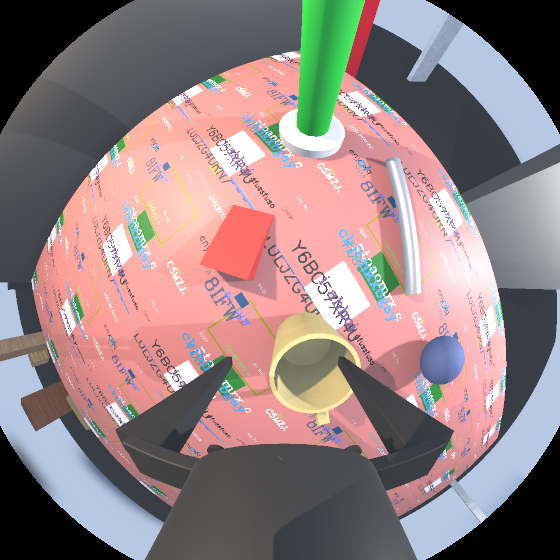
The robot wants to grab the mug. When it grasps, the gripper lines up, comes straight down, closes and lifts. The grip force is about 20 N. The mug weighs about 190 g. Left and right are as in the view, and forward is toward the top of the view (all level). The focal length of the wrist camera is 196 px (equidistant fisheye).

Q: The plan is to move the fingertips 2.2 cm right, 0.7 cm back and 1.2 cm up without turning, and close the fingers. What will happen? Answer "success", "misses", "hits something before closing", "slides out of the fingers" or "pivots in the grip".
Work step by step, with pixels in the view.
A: Open fingertips: (257, 376) and (367, 372)
Their height above the table: 8.7 cm
Way in: clear.
The fingers overlap it by 0.6 cm from their tips.
Width at the pads: 6.8 cm
Once gripped, the pads press on it head-on.
Weight: about 190 g
Center of mass: (309, 358), 0.6 cm horizontally from the middle of where it's gripped
The pads can hold that.
Answer: success

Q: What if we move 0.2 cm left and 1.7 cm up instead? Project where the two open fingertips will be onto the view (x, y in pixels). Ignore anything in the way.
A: (223, 369) and (341, 370)

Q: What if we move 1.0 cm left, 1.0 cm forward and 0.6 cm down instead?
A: (221, 346) and (325, 347)

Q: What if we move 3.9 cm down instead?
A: (242, 346) and (328, 345)

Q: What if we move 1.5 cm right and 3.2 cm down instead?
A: (256, 349) and (344, 347)

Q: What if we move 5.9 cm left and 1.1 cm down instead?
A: (176, 349) and (265, 357)

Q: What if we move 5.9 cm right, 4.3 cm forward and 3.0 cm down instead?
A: (302, 305) and (387, 302)

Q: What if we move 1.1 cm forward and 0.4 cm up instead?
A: (230, 350) and (340, 350)

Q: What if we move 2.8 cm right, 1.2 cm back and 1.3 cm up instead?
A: (265, 383) and (373, 376)
